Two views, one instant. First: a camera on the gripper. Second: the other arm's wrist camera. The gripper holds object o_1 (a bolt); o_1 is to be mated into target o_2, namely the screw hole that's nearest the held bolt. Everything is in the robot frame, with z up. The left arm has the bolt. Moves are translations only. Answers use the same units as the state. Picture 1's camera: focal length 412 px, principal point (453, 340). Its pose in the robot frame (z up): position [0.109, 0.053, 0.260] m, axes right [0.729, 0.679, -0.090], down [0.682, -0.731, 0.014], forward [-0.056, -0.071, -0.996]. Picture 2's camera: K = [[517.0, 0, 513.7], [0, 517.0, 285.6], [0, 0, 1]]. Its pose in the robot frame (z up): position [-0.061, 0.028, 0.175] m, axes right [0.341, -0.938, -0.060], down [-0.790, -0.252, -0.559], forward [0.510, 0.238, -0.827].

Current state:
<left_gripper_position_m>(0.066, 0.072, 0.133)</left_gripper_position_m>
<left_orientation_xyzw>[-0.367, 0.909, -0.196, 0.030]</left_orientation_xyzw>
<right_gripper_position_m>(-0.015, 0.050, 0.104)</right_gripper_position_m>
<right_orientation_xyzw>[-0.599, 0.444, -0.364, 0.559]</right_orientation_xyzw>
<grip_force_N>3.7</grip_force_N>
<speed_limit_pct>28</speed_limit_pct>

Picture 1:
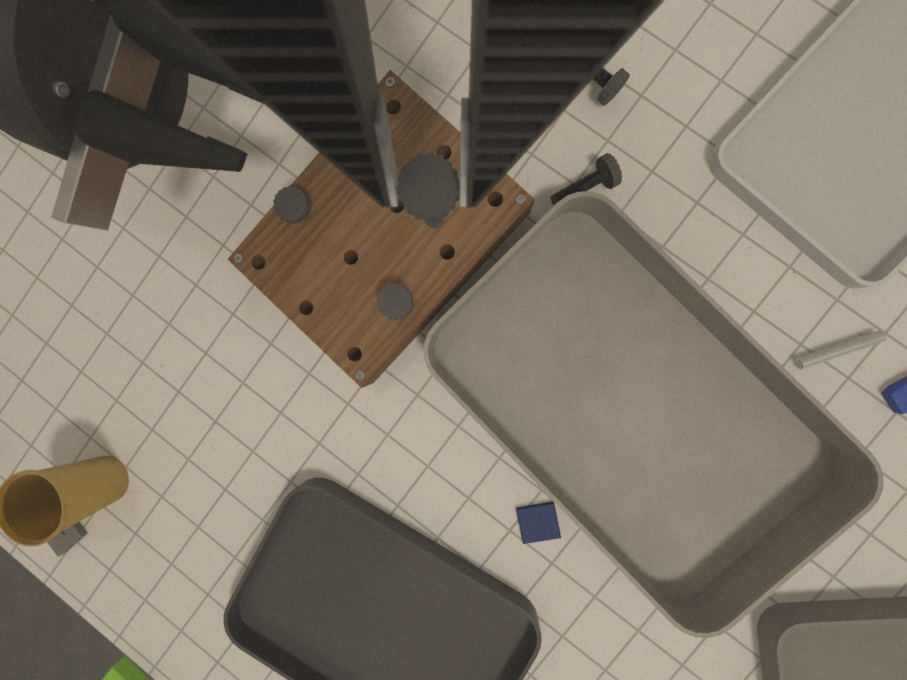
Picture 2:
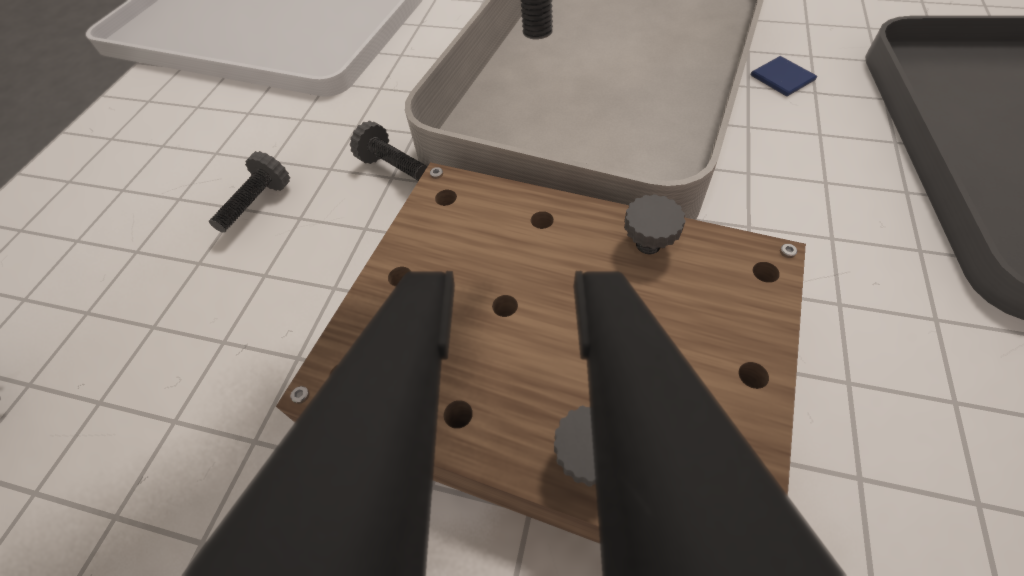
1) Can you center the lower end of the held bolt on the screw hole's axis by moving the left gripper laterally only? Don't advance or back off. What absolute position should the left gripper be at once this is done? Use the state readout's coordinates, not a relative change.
(0.064, 0.071, 0.133)

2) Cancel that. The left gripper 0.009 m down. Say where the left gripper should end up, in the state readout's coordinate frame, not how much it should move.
(0.066, 0.072, 0.124)

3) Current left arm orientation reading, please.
[-0.367, 0.909, -0.196, 0.030]
